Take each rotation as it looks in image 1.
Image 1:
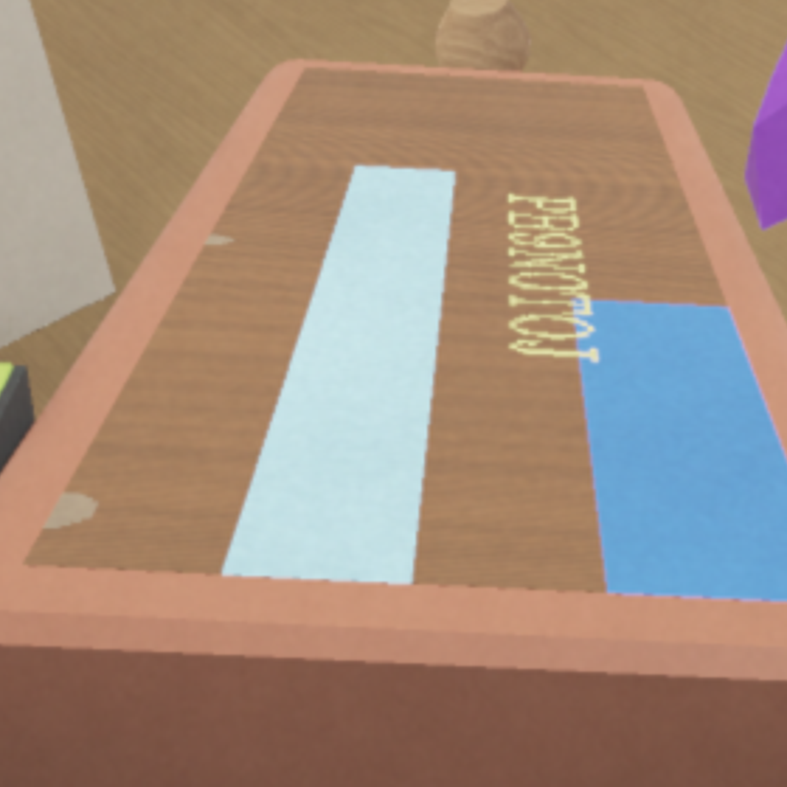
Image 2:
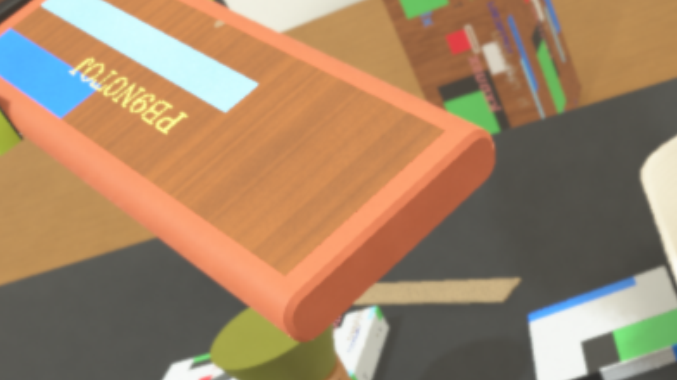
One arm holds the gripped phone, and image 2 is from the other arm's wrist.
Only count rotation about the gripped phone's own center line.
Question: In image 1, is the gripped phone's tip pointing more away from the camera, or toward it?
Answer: Away

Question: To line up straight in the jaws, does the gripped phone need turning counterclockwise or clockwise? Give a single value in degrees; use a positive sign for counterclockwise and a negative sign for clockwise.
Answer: 2

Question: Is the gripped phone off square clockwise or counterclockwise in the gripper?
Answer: Clockwise
